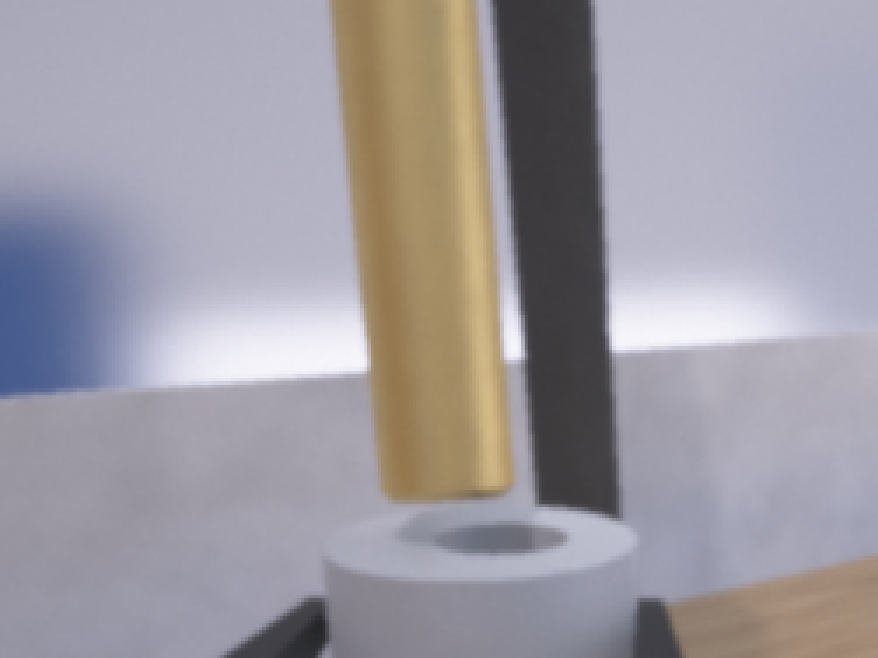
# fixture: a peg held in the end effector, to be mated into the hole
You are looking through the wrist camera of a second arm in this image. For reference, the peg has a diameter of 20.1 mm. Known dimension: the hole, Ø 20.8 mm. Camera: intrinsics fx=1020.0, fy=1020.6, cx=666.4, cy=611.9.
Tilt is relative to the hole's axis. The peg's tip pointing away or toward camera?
toward

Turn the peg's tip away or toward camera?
away

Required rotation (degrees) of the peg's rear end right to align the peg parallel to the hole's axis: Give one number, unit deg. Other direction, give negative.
2

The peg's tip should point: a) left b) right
a

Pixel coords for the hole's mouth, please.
(501, 538)

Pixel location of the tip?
(449, 498)

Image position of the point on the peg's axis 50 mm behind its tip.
(417, 146)

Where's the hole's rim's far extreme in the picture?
(499, 523)

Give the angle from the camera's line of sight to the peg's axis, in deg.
86 degrees

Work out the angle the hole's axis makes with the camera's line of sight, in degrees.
76 degrees

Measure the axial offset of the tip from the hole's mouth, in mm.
6.3 mm

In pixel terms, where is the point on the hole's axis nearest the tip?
(500, 498)

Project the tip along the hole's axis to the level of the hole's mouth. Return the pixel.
(452, 538)

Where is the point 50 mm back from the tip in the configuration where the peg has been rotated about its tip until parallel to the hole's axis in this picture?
(430, 137)

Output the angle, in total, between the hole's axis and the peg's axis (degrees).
8 degrees
